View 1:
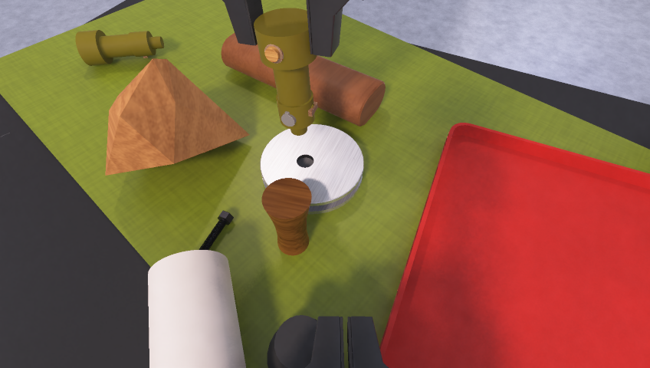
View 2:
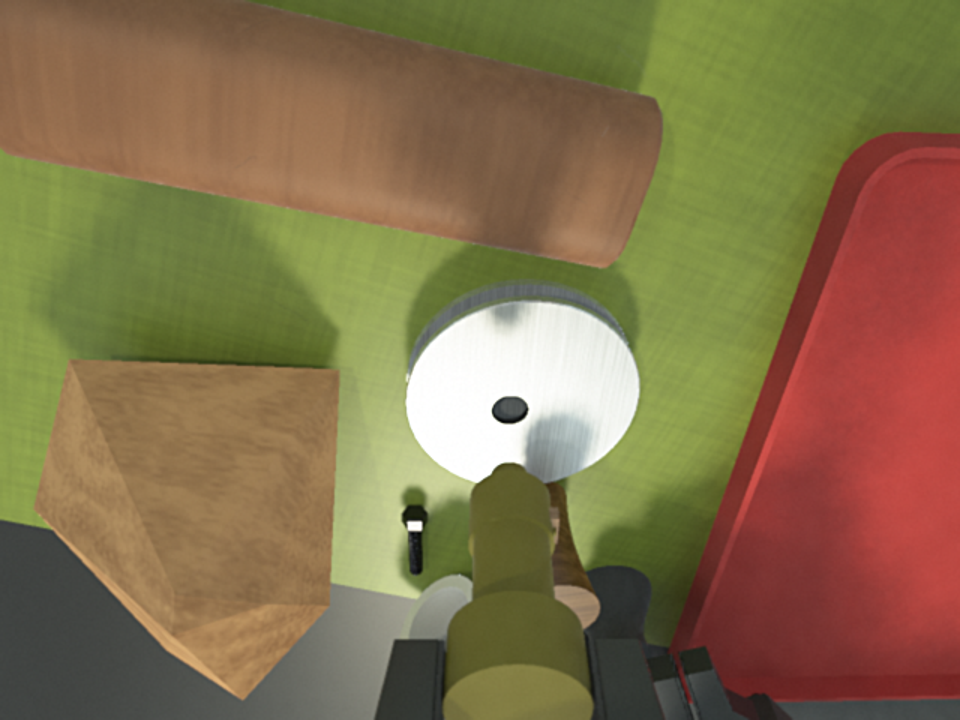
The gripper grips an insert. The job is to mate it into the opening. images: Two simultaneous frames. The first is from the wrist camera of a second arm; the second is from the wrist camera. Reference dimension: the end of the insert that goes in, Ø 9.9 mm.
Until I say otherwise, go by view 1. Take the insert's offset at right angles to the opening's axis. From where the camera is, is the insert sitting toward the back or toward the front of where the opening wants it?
back
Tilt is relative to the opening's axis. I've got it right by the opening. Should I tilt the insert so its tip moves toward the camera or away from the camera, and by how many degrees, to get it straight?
Tip away from the camera, 3°
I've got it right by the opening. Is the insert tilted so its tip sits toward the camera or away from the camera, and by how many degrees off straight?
Tip toward the camera, 3°
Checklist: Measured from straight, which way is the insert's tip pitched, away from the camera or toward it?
The tip is pitched 3° toward the camera.
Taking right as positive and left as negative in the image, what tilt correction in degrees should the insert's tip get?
-2°
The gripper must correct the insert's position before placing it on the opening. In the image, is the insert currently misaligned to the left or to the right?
To the left
